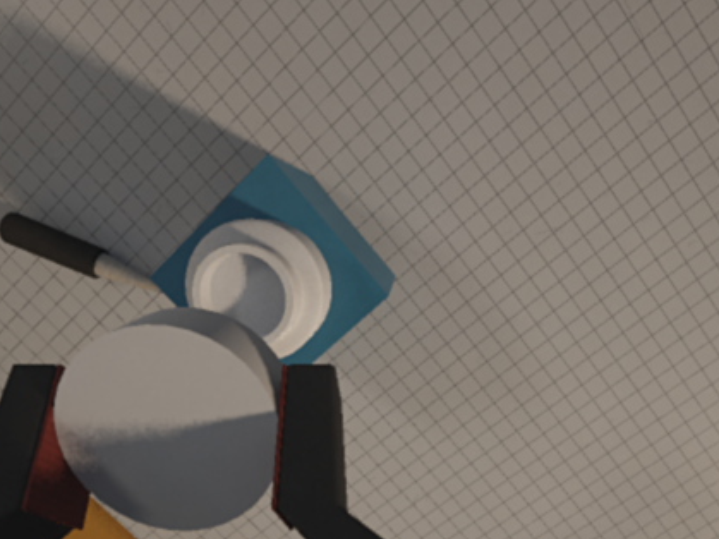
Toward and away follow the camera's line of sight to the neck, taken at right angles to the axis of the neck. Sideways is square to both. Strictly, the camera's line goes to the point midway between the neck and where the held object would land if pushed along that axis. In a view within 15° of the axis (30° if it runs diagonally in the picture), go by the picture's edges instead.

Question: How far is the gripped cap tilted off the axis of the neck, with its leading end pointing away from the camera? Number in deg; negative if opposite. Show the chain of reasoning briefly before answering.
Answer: Leading end at [198, 403]
10 mm back along its center line: [180, 423]
If it were straight, that would be at [177, 421]
The difference has a component of 1.0 px nearer to the camera
At about 5.03 px/mm, that's 1.0 / 5.03 = 0.2 mm
Its rear end leans asin(0.2 / 10) = 1° that way, so its leading end points further from the camera
Answer: 1

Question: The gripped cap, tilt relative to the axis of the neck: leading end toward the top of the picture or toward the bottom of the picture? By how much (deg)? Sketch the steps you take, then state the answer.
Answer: Leading end at [198, 403]
10 mm back along its center line: [180, 423]
If it were straight, that would be at [177, 421]
The difference has a component of 3.3 px toward the bottom of the picture
At about 5.64 px/mm, that's 3.3 / 5.64 = 0.6 mm
Its rear end leans asin(0.6 / 10) = 3° that way, so its leading end points toward the top of the picture
Answer: Up, 3°

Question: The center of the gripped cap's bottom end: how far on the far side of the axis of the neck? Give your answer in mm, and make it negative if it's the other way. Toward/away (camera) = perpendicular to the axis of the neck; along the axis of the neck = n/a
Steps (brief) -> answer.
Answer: Leading end at [198, 403], neck at [242, 298]
Gap along the axis ≈ 70.4 mm
Pushed straight on, it lands at [280, 335]
Its miss has a component of 10.9 px nearer to the camera
Scale that way ≈ 3.03 px/mm
Offset = 10.9 / 3.03 = 3.6 mm
Answer: -3.6
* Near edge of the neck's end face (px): [284, 271]
